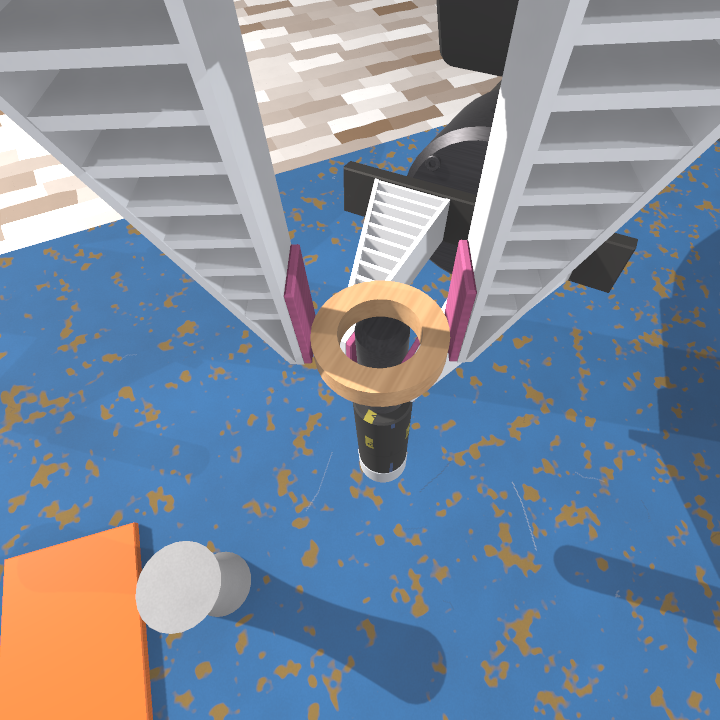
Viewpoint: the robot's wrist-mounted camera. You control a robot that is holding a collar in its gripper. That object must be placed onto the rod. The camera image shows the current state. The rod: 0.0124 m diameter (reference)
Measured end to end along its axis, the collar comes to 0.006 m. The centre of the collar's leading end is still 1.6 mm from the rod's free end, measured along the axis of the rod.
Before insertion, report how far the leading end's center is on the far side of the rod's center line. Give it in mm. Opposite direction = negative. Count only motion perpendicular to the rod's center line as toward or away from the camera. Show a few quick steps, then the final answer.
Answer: Leading end at x=379, y=348, rod at x=382, y=324
Gap along the axis ≈ 1.6 mm
Pushed straight on, it lands at x=379, y=352
Its miss has a component of 28.3 px towards the camera
Scale that way ≈ 3.78 px/mm
Offset = 28.3 / 3.78 = 7.5 mm
Answer: -7.5
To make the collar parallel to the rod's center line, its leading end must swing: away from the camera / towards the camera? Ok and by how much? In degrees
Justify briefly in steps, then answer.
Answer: If it were straight, the collar would be seen about 35° from end-on
It's seen about 34° from end-on
Its back end leans 35 - 34 = 1° towards the camera, so its leading end points away from the camera
Answer: towards, 1°
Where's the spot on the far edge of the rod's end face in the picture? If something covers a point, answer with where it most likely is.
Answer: x=382, y=309
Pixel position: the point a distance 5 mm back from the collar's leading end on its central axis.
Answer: x=379, y=333
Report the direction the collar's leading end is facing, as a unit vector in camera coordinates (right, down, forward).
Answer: [0.05, 0.54, 0.84]
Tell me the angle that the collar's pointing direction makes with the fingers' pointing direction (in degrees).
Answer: 2°
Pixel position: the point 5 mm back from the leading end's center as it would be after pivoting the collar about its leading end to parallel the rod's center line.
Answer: x=379, y=333
